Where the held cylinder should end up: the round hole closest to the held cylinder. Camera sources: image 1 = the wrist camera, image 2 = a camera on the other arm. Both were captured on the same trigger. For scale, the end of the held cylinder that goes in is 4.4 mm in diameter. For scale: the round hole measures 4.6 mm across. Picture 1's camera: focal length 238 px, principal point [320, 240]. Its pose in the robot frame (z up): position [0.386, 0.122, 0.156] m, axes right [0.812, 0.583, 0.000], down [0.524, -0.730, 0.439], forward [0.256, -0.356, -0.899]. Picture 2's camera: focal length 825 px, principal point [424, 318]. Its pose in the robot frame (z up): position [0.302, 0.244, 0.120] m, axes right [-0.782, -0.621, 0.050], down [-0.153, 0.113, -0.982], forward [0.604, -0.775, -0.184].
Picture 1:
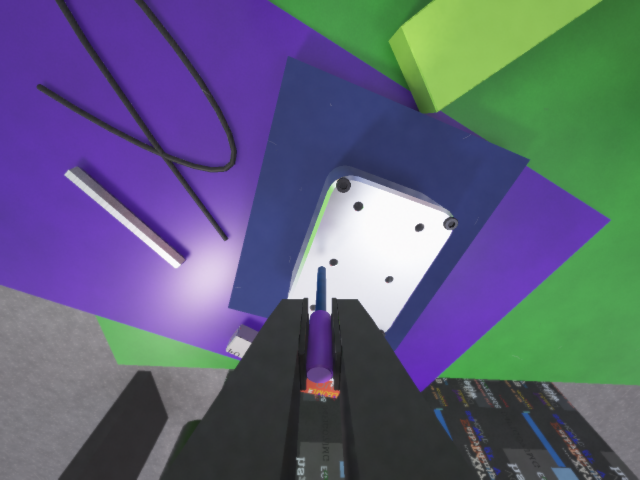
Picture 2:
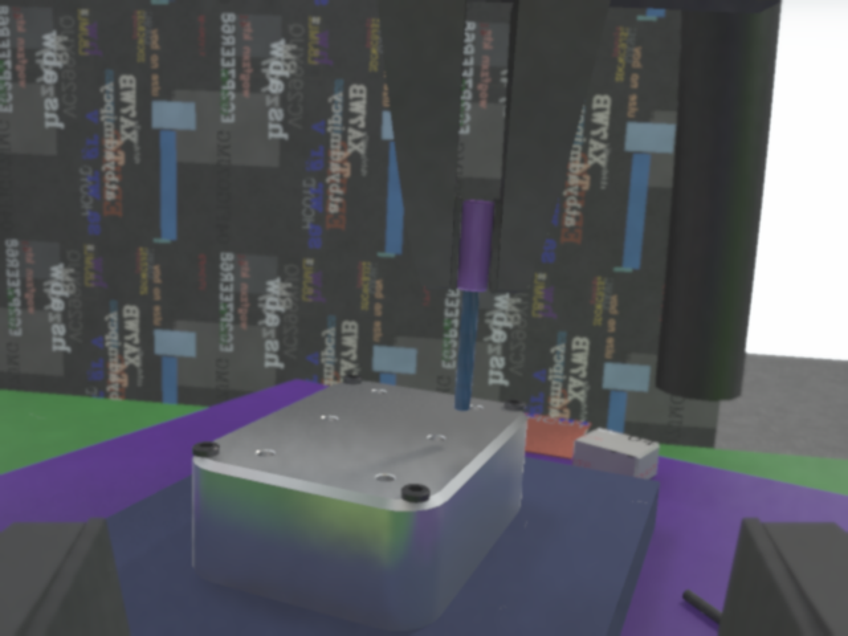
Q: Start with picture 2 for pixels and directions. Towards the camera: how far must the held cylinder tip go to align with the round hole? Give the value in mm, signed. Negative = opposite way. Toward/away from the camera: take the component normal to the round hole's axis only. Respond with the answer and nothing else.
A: -2

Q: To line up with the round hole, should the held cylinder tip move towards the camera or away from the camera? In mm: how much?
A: 2 mm away

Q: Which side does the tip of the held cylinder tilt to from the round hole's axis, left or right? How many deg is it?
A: 1° left

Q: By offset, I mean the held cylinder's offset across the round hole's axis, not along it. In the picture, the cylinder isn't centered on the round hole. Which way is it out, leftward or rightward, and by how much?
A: Rightward, 6 mm

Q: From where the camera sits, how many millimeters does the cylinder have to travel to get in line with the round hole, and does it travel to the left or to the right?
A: 6 mm, to the left
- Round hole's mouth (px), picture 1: [333, 262]
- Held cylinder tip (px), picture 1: [321, 269]
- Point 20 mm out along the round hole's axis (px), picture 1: [335, 285]
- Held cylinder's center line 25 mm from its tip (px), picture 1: [320, 303]
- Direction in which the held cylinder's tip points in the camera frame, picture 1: [0.02, -0.44, 0.90]
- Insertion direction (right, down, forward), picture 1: [0.00, -0.44, 0.90]
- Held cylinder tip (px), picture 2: [461, 409]
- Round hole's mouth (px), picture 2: [436, 437]
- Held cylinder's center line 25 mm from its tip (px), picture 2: [469, 317]
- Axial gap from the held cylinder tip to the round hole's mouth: 9 mm
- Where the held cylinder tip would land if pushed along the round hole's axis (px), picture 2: [459, 441]
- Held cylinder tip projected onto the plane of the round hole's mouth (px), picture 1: [321, 260]
